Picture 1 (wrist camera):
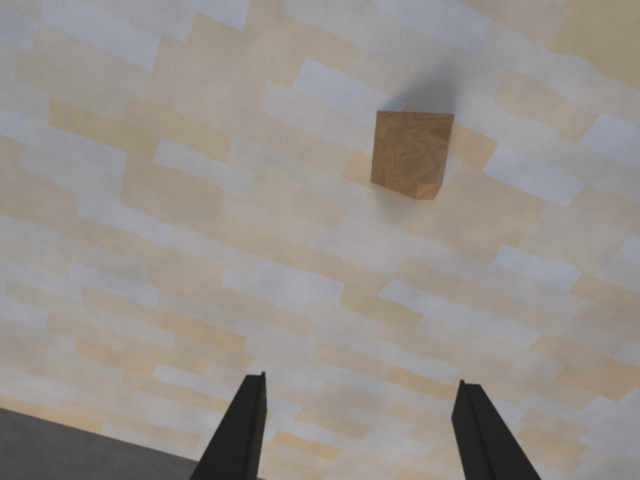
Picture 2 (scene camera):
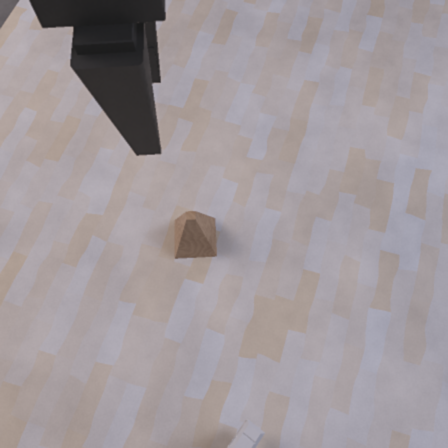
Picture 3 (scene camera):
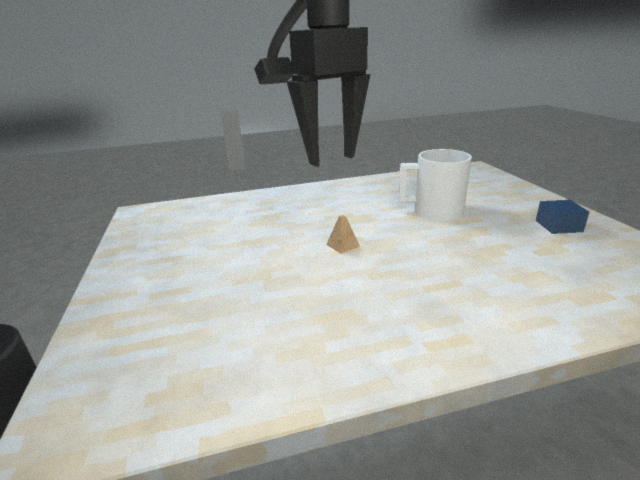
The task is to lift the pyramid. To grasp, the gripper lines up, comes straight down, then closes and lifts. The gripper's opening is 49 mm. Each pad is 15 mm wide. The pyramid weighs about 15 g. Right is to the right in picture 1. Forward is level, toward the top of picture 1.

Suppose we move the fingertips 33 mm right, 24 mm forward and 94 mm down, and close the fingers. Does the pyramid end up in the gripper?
Yes.

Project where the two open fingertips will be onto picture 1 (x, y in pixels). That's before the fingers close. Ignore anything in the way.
(374, 165) and (498, 169)
